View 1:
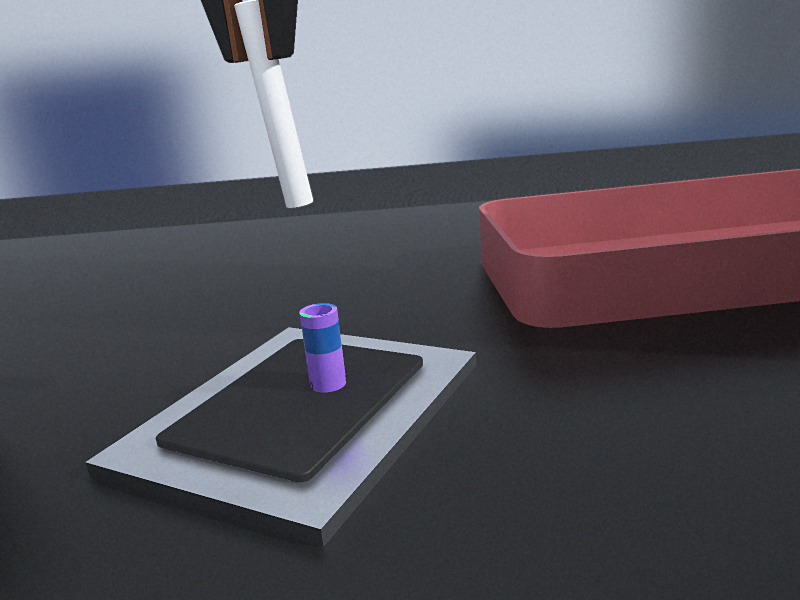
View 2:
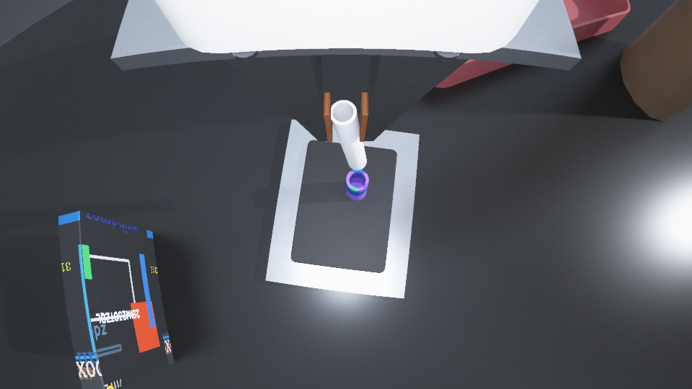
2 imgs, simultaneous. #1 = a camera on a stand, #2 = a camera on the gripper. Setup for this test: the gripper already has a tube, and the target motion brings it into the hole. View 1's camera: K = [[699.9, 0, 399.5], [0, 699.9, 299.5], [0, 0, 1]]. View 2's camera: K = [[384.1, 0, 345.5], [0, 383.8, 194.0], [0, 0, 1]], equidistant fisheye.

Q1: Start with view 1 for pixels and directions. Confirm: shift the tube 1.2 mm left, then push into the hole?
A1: Not yet. That move goes the wrong way. Swing the tube's back end 6.2° right, pivoting on its tip. Shift the tube 1.2 mm right. Then guide it straight in.
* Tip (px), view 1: (299, 203)
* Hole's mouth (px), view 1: (318, 310)
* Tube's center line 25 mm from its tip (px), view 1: (279, 122)
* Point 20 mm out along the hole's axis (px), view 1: (310, 251)
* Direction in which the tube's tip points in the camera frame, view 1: [0.19, 0.92, 0.35]
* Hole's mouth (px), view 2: (357, 179)
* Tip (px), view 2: (357, 161)
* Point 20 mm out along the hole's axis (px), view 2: (358, 169)
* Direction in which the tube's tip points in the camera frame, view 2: [0.10, 0.18, 0.98]
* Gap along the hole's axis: 35.7 mm
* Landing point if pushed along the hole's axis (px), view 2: (355, 180)
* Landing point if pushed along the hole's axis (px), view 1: (314, 310)

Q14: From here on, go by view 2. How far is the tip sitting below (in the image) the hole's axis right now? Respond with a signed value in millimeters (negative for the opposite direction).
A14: 0.5

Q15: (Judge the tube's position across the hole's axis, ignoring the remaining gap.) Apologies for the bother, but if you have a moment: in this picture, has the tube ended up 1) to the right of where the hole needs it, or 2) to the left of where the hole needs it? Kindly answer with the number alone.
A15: 2

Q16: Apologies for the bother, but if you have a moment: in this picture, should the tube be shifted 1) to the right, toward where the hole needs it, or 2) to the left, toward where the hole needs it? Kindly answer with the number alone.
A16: 1
